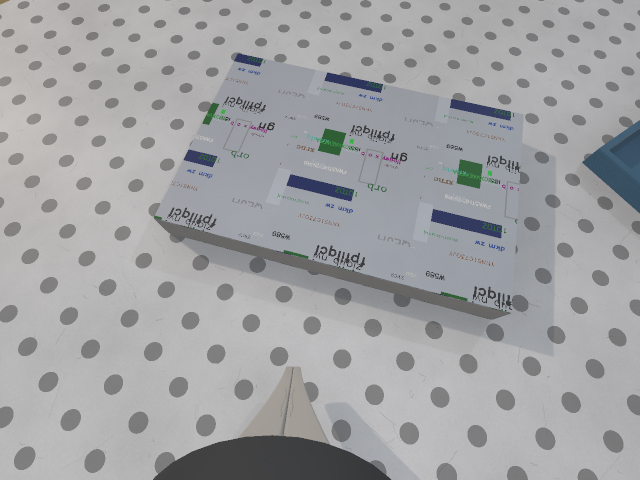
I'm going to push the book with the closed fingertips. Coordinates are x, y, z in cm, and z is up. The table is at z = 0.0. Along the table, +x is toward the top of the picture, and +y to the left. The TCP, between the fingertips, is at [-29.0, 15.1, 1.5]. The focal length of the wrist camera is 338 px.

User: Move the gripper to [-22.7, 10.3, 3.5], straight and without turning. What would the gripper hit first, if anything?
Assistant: Nothing

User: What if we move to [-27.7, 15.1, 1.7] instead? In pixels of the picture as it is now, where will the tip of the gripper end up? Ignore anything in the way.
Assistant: [294, 340]

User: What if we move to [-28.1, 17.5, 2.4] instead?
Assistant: [237, 349]

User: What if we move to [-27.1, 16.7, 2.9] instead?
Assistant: [255, 323]

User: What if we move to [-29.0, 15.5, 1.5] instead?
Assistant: [283, 371]
